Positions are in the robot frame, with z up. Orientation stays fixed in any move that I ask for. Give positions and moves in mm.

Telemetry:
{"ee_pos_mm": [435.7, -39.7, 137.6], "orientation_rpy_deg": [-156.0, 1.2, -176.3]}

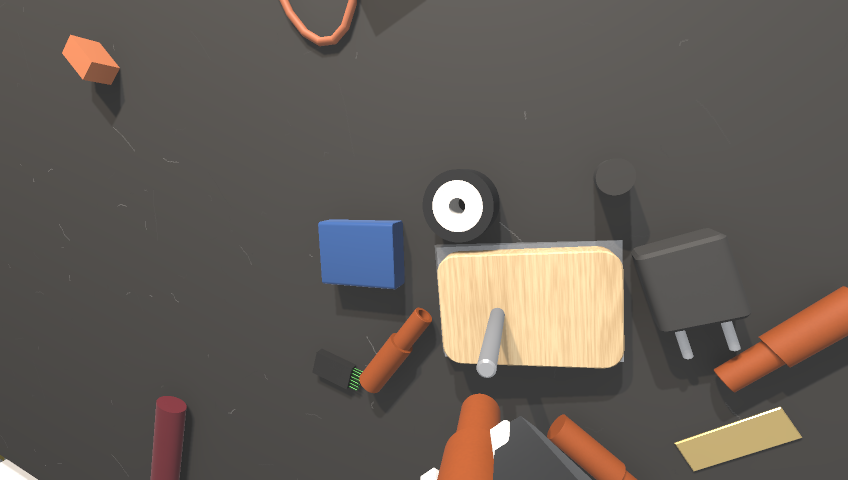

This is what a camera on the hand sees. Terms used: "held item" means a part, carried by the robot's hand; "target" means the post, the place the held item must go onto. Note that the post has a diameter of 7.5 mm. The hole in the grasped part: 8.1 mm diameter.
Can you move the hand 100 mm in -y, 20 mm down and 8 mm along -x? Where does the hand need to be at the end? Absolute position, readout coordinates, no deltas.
[427.7, -139.7, 117.6]
